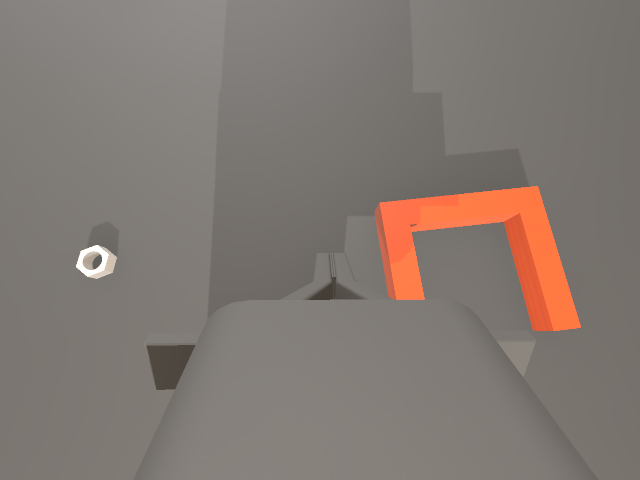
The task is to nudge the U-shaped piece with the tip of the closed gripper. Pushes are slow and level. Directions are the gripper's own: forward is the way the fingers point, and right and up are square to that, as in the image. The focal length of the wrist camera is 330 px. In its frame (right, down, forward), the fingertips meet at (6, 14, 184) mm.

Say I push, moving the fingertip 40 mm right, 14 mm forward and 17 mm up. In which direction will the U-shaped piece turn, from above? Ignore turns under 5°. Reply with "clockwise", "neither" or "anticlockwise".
clockwise

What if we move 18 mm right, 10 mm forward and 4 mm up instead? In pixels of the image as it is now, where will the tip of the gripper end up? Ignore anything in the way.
(361, 250)

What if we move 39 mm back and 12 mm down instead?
(334, 328)
